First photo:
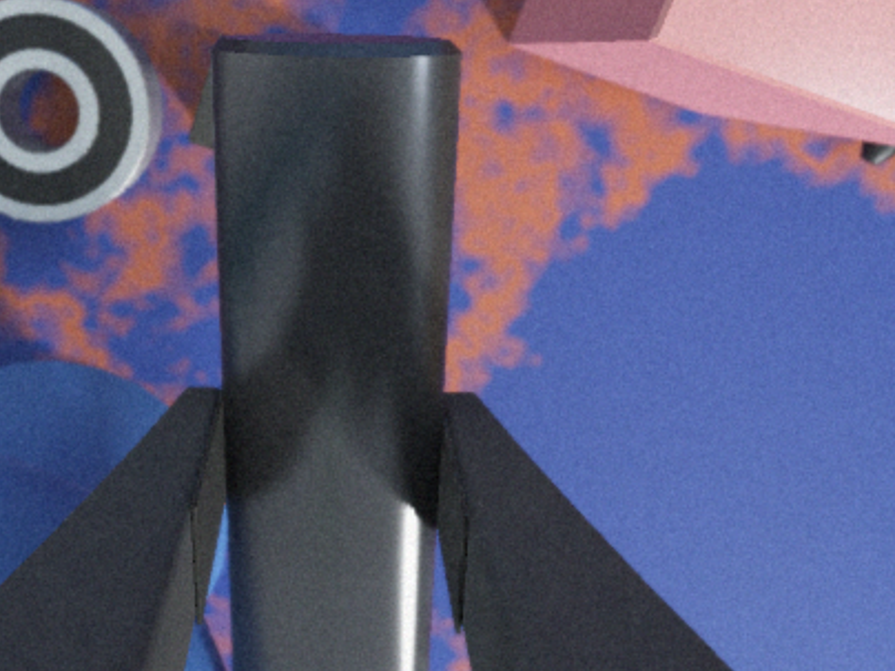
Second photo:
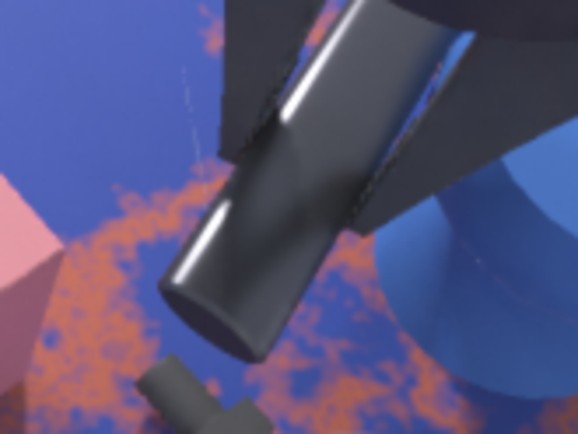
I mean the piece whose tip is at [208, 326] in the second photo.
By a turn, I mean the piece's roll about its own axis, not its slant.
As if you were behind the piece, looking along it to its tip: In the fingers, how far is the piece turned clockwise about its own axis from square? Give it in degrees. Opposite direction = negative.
-13.9
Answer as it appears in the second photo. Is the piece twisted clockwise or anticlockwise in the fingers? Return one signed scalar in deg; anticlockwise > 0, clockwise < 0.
-13.9
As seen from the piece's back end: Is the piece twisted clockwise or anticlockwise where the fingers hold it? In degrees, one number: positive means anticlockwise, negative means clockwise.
+13.9
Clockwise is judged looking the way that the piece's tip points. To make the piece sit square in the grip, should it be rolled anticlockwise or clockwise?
clockwise
